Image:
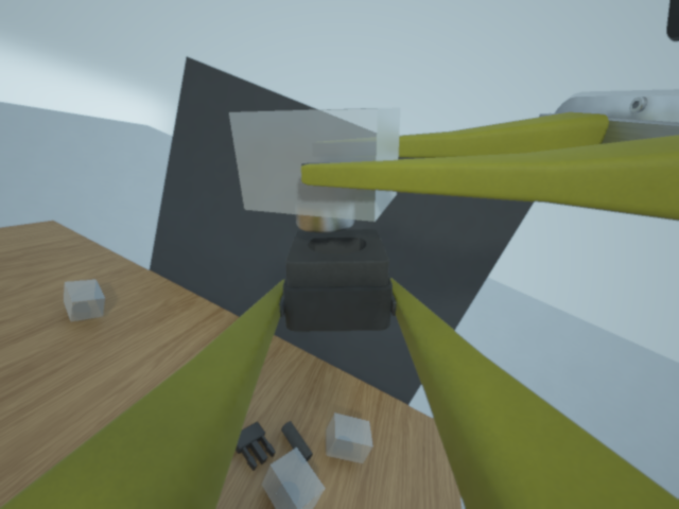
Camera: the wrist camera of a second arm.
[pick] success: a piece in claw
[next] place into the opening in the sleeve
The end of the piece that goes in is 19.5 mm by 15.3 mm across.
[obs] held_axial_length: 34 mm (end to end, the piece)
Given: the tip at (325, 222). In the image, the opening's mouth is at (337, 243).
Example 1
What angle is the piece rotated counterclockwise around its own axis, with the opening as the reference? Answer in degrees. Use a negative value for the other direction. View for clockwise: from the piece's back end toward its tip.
-21
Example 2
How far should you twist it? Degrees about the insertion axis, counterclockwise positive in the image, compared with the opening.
+21
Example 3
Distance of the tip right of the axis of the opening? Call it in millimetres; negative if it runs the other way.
-3.7
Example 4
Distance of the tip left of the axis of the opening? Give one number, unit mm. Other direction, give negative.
+3.7
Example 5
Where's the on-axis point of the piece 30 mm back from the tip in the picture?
(321, 124)
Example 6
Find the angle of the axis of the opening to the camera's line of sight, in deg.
70°
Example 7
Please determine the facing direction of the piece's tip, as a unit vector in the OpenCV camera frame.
[0.03, 0.91, 0.42]
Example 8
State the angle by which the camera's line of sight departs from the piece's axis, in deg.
71°
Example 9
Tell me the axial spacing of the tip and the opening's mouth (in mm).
7.3 mm
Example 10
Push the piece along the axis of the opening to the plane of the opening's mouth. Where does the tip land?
(326, 243)
